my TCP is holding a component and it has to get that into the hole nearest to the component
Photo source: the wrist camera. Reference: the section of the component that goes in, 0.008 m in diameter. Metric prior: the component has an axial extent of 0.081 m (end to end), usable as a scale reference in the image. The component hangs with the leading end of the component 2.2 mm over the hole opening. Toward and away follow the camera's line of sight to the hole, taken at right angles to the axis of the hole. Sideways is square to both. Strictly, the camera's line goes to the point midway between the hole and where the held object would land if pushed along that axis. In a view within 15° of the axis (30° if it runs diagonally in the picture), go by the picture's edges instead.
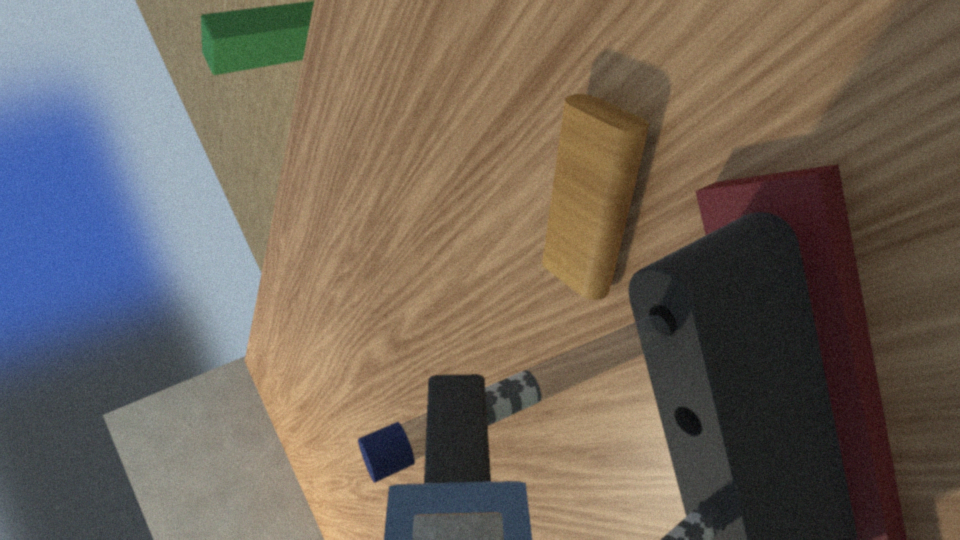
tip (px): [659, 328]
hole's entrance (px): [662, 320]
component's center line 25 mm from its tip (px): [583, 363]
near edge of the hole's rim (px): [672, 314]
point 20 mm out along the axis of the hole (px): [610, 351]
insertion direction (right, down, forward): [0.80, -0.34, 0.49]
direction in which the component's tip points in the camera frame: [0.87, -0.30, 0.38]
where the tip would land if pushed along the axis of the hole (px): [665, 325]
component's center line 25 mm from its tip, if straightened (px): [592, 369]
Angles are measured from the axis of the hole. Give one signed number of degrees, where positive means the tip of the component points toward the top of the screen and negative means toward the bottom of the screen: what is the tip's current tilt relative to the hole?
-6
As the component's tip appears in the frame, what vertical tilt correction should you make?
Tip tilted up
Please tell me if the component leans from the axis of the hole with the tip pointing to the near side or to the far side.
near side
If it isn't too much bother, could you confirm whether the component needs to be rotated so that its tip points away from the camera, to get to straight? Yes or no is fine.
Yes
